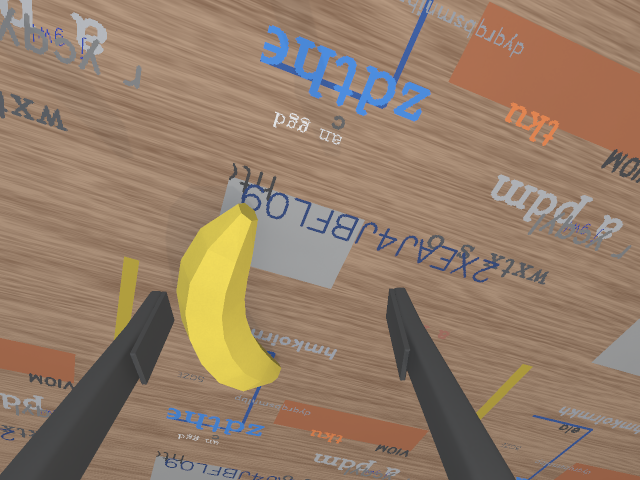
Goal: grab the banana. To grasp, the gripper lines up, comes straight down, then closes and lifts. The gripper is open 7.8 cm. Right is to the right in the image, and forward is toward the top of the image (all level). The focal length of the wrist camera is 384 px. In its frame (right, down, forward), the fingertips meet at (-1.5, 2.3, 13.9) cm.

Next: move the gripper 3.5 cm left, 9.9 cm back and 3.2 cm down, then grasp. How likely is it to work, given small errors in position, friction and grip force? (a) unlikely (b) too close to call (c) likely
a

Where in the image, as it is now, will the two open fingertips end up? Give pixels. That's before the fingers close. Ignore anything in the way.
(163, 399) and (300, 397)

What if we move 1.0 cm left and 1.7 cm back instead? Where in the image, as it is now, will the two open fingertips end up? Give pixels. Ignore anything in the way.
(155, 339) and (358, 336)
